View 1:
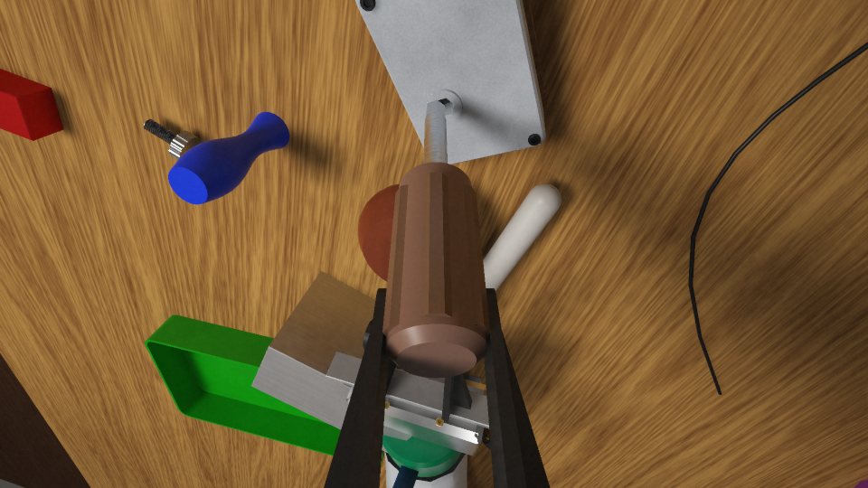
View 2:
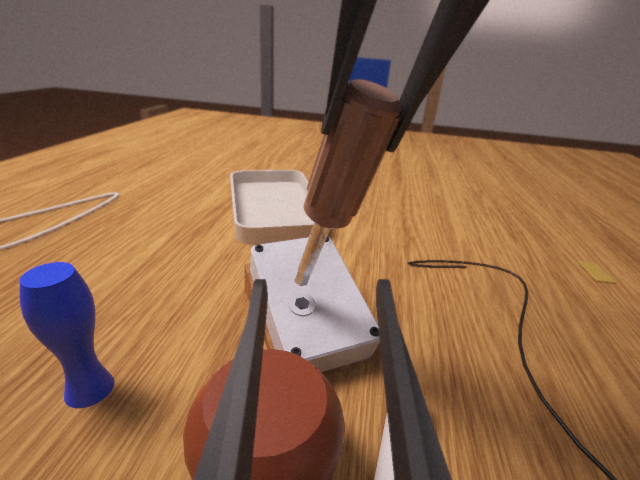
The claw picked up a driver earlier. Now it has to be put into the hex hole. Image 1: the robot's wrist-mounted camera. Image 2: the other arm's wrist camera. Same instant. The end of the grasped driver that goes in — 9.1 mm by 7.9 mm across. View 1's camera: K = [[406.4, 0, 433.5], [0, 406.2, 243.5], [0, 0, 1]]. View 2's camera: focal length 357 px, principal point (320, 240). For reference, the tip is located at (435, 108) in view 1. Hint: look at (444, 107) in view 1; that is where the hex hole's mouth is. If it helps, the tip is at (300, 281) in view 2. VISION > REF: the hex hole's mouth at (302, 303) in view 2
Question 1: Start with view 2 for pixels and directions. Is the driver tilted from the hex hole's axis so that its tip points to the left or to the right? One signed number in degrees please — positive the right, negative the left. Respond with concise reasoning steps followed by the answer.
Tip at (300, 281)
50 mm back along its center line: (324, 219)
If it were straight, that would be at (313, 220)
The difference has a component of 10.7 px to the right
At about 1.93 px/mm, that's 10.7 / 1.93 = 5.5 mm
Its rear end leans asin(5.5 / 50) = 6° that way, so its tip points to the left
Answer: -6
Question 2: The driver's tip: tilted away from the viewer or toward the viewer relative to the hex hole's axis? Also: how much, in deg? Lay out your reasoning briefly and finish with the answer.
If it were straight, the driver would be seen about 40° from end-on
It's seen about 43° from end-on
Its rear end leans 43 - 40 = 3° away from the viewer, so its tip points toward the viewer
Answer: toward, 3°
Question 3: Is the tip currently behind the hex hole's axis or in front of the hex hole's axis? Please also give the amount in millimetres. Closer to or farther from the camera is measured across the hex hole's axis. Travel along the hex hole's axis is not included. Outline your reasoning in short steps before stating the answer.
View 2: tip at (300, 281), hex hole at (302, 303)
View 1: tip at (435, 108), hex hole at (444, 107)
Let g be the gap along the axis, d the offset away from view 2's camera, and s the offset to the right in view 2
s ≈ -3.8 mm
In view 2 it looks 12.6 mm out along the axis: 0.59 g + 0.8 d + 0.01 s = 12.6
In view 1 it looks 1.2 mm out along the axis: 0.54 g - 0.84 d = 1.2
Solving: g = 12.5 mm, d = 6.6 mm
Answer: behind, 6.6 mm
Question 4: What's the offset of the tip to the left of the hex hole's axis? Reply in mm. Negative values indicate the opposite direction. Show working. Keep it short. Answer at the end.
Tip at (300, 281), hex hole at (302, 303)
Gap along the axis ≈ 12.5 mm
Pushed straight in, it lands at (298, 293)
Its miss has a component of 6.0 px to the left
Scale that way ≈ 1.59 px/mm
Offset = 6.0 / 1.59 = 3.8 mm
Answer: +3.8
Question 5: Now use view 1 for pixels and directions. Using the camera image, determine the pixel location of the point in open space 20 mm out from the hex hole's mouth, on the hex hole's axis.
(439, 132)
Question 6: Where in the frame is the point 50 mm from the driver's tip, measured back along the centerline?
(435, 182)
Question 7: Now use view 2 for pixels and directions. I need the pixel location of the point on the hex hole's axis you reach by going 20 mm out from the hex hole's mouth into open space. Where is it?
(306, 283)
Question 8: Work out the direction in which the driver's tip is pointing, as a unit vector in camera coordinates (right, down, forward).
[-0.28, 0.72, 0.63]
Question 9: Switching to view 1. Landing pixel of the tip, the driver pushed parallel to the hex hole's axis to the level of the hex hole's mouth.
(438, 93)
